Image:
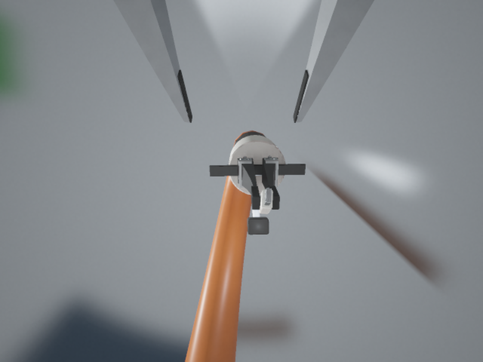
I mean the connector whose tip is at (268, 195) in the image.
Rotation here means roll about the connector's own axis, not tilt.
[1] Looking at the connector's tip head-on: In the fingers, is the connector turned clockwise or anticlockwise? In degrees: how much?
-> 6.0° clockwise
